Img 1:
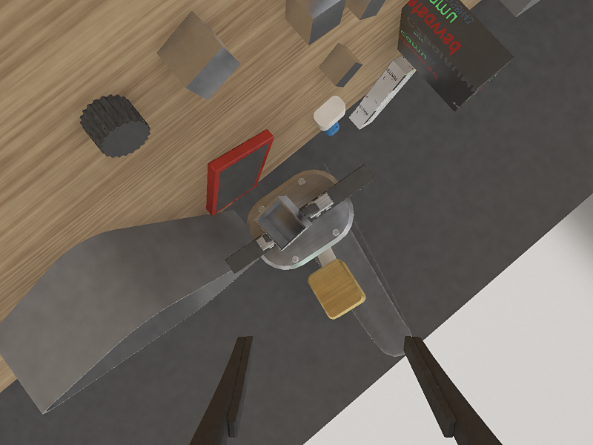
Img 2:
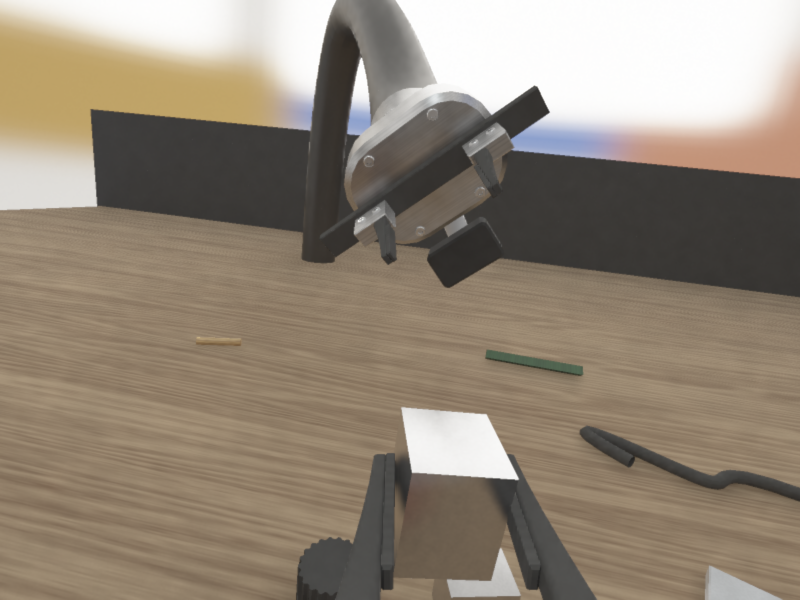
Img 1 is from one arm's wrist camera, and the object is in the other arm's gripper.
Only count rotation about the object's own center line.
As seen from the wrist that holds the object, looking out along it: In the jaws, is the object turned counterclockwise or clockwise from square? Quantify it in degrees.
Clockwise, 9 degrees

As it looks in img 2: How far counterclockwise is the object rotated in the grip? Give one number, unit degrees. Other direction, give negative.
-9

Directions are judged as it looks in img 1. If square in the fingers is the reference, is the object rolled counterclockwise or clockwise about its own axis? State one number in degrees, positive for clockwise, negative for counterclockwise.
-9

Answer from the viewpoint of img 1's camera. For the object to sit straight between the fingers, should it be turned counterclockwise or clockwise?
Clockwise
